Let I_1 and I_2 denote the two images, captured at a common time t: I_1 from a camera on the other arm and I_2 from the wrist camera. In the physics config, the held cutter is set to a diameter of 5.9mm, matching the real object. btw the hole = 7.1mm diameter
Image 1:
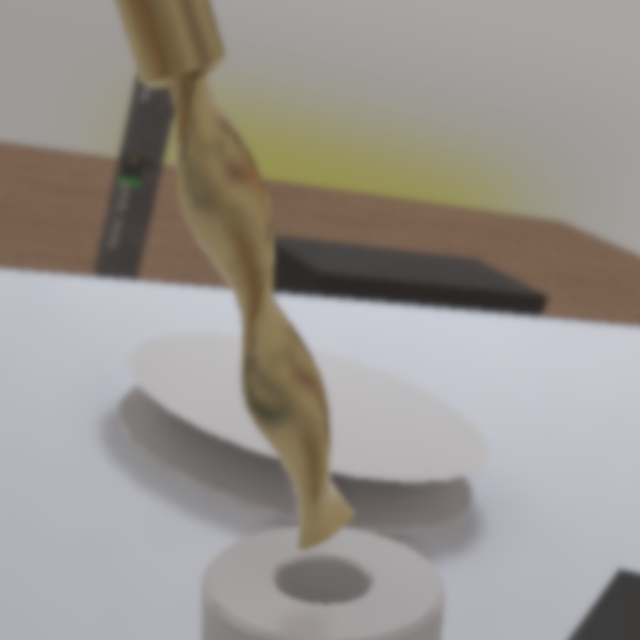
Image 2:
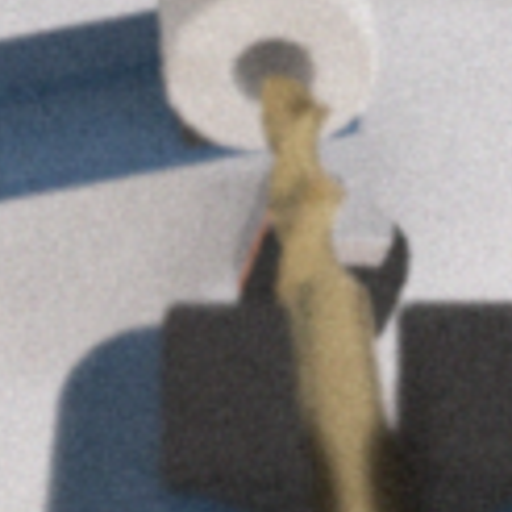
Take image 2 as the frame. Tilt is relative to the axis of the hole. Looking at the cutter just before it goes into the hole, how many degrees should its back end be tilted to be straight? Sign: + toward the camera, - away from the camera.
-17°

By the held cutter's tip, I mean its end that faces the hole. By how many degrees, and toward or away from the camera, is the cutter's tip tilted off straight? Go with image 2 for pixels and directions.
17 degrees, away from the camera.

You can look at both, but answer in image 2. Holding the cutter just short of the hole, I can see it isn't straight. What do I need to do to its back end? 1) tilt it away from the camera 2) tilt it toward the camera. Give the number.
1

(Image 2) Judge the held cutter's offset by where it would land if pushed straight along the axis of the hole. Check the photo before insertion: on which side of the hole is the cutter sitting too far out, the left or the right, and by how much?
The right, 1.5 mm

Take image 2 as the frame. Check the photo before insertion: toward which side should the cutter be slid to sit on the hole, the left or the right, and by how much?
The left, 1.5 mm
